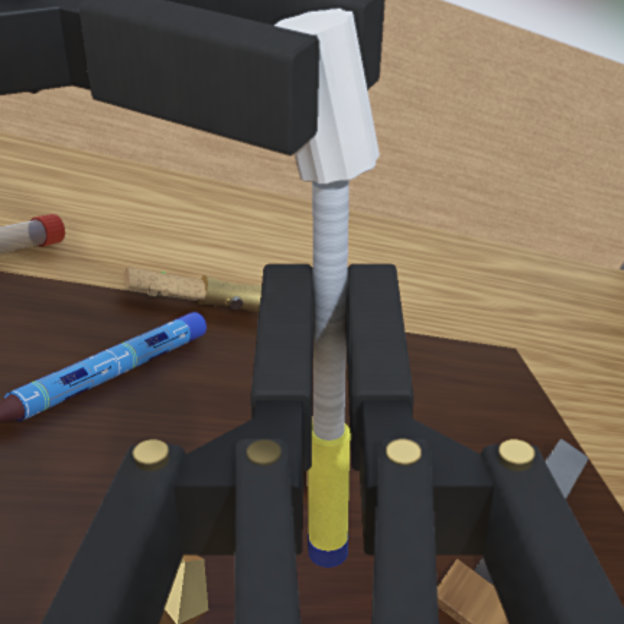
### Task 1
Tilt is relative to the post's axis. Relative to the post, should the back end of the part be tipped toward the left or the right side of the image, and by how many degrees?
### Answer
Toward the right side, 12 degrees
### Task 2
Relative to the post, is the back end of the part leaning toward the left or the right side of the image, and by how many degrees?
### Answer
Toward the left side, 12 degrees
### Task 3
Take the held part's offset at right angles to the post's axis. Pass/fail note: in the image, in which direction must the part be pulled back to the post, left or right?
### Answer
Left
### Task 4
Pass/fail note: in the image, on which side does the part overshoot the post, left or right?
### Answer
Right
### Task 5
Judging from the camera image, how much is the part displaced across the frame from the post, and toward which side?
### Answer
1 mm toward the right
